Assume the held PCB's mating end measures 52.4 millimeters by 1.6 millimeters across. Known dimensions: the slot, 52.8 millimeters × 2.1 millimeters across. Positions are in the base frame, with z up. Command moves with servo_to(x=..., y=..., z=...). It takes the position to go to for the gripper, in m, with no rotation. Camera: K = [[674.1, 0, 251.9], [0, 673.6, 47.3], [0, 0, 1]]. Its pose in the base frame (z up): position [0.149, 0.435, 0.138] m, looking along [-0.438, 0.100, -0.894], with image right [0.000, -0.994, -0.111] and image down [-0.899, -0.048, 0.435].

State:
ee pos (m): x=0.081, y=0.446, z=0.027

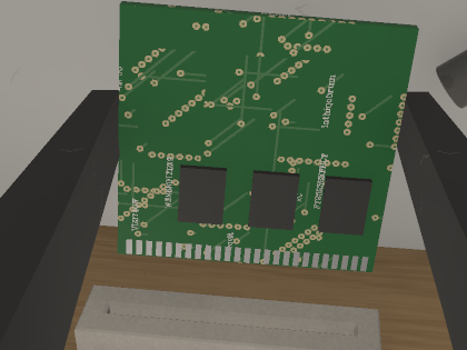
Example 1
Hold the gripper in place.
servo_to(x=0.081, y=0.446, z=0.027)

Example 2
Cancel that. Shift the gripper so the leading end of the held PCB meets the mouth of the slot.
servo_to(x=0.067, y=0.449, z=0.030)
